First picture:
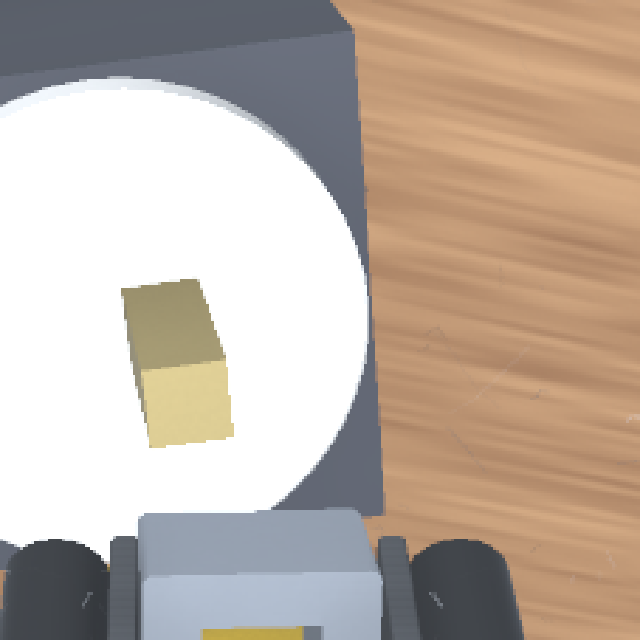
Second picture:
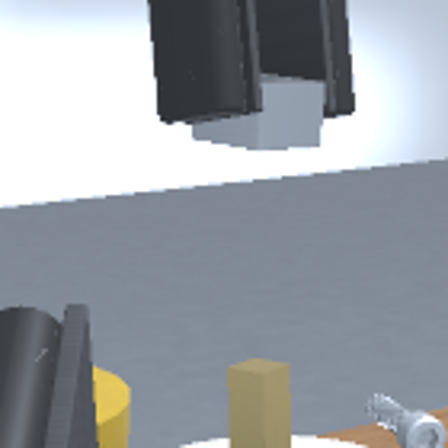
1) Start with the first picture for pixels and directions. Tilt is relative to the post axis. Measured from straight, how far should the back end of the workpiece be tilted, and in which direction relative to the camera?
4°, away from the camera
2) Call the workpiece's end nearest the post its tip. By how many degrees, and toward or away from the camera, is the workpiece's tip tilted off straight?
4 degrees, away from the camera.
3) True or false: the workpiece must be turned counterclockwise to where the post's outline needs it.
True
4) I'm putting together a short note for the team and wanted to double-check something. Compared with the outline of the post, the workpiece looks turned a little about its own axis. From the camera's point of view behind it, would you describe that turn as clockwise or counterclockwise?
Clockwise
